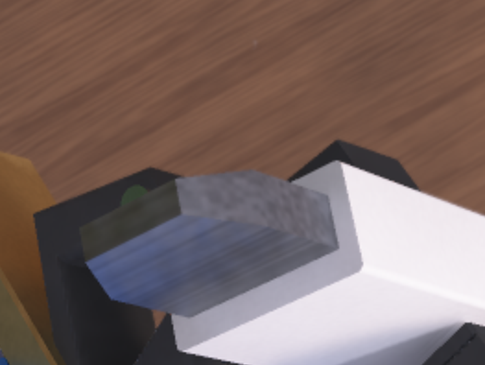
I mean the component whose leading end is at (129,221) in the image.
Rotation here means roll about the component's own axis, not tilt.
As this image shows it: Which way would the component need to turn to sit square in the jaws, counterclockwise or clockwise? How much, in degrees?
22° counterclockwise

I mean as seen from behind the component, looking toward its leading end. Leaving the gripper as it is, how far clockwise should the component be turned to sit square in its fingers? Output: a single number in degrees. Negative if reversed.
22
